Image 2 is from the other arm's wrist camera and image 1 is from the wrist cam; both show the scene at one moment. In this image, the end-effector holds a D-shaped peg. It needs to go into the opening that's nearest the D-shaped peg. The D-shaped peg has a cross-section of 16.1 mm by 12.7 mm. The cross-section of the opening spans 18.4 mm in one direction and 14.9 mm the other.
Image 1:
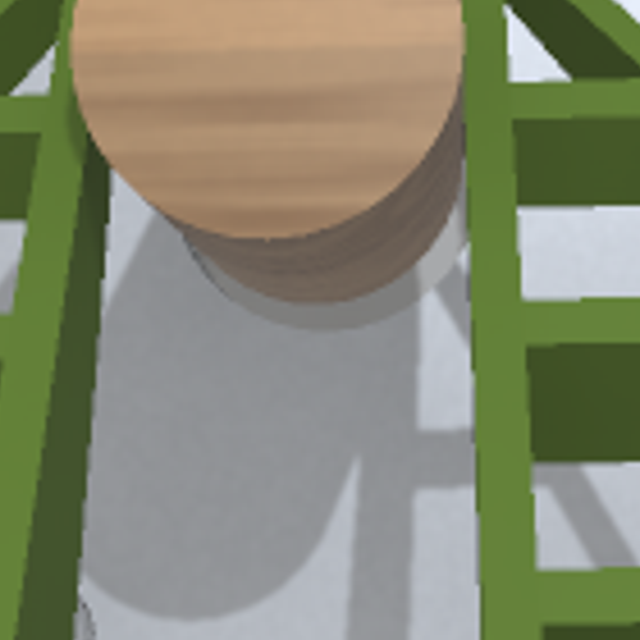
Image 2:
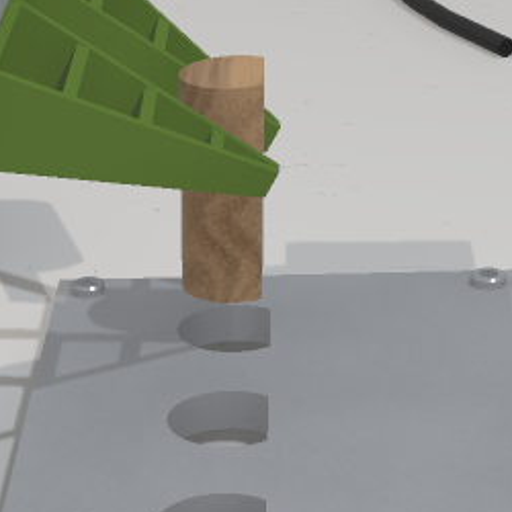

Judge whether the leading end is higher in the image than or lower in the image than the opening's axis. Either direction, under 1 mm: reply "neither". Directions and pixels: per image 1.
neither
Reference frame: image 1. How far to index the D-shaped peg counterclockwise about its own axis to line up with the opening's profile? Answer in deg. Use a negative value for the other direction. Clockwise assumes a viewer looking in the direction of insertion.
0
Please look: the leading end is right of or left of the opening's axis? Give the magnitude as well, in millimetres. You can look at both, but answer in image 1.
left, 0.1 mm
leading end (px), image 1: (317, 154)
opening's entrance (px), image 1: (327, 169)
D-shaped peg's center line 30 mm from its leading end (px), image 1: (274, 56)
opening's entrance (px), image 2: (234, 328)
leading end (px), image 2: (232, 282)
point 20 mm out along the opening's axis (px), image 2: (234, 210)
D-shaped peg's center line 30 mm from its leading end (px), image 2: (232, 97)
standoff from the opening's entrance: 7.8 mm
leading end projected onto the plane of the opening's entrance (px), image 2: (232, 327)
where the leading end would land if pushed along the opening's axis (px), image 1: (325, 173)
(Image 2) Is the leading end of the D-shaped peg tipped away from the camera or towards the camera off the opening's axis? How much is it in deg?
0°
